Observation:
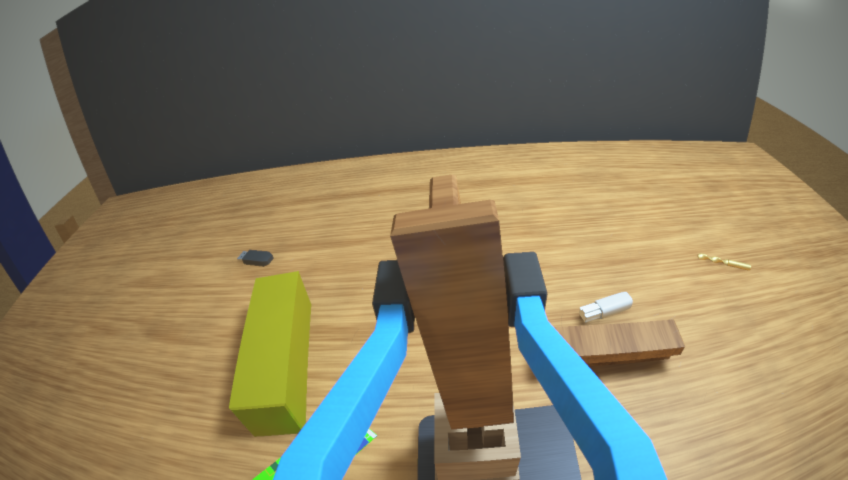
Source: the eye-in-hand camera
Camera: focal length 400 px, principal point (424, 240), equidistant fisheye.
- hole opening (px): (475, 424)
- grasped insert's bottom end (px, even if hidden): (481, 401)
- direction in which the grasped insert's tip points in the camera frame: [0.19, 0.80, 0.57]
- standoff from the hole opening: 23.3 mm
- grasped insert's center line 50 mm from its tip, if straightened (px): (482, 332)
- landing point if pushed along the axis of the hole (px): (480, 424)

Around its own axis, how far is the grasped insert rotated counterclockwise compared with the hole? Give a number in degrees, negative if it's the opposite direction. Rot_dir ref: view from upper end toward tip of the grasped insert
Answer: -1

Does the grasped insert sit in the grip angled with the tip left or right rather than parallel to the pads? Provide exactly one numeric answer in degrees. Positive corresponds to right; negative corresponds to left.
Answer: +6

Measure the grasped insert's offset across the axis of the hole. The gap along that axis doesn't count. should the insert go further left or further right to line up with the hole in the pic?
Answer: further left

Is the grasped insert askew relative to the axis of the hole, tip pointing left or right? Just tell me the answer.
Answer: right

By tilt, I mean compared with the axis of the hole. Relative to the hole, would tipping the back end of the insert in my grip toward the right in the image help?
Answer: Yes
